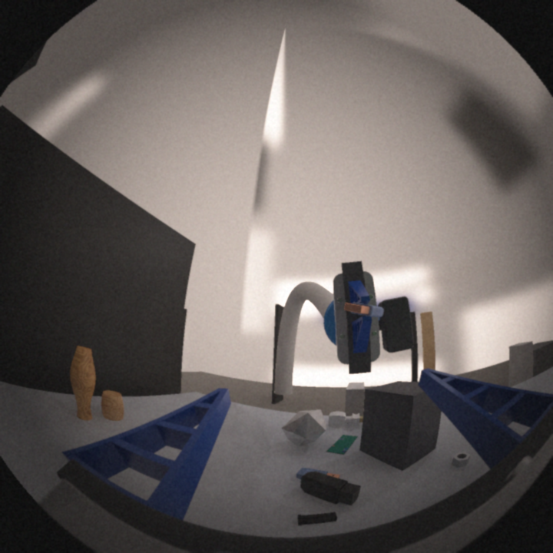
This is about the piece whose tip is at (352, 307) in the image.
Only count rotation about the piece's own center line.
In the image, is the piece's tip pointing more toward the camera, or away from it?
Toward

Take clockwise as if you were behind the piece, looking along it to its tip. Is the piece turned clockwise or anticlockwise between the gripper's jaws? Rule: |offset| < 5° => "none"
Anticlockwise

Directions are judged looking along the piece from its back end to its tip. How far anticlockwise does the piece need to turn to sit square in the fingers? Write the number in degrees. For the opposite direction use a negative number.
-18

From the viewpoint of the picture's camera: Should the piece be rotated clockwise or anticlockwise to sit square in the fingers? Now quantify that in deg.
18° anticlockwise
